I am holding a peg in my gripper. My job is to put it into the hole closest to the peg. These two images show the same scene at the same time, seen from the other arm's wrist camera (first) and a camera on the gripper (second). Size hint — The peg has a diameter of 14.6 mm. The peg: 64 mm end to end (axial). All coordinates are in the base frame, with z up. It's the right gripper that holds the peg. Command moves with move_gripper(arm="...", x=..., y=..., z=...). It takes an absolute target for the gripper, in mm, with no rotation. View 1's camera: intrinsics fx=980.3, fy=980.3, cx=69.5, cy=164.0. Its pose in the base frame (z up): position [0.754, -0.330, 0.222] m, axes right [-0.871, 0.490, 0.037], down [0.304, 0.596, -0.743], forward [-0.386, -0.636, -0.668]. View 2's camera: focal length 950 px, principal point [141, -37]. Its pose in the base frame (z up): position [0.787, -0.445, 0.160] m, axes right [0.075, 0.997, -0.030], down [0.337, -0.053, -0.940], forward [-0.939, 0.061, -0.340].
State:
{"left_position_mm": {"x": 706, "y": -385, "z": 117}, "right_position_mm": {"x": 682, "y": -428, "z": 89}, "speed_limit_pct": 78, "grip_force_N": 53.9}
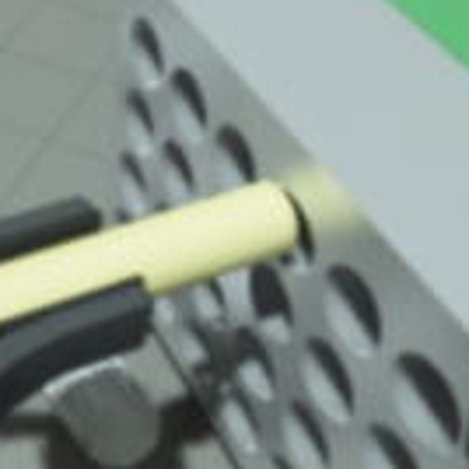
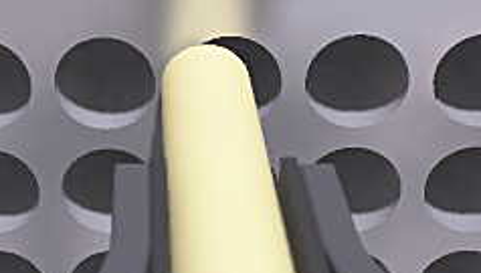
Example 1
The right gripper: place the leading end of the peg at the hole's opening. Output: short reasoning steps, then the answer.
Now at {"x": 682, "y": -428, "z": 89}
Move by {"x": 0, "y": 4, "z": 0}
x: 682 + 0 = 682
y: -428 + 4 = -424
z: 89 + 0 = 89
Answer: move_gripper(arm="right", x=682, y=-424, z=89)
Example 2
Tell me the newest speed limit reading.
78%
